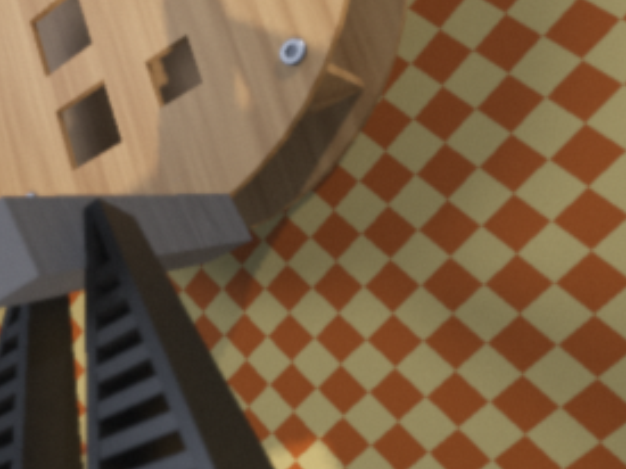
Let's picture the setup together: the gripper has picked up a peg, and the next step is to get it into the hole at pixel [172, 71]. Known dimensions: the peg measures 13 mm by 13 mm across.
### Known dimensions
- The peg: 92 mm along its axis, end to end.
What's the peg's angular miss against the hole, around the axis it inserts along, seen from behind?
7 degrees counterclockwise

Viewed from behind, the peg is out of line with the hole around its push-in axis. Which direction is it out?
Counterclockwise

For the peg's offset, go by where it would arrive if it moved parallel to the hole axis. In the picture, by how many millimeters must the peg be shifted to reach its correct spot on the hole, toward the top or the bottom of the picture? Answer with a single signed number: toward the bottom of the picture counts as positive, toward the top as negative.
-37.1 mm

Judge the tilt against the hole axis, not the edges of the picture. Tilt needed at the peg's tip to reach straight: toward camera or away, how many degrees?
Toward, 9°

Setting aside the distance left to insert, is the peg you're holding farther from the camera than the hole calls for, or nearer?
Nearer
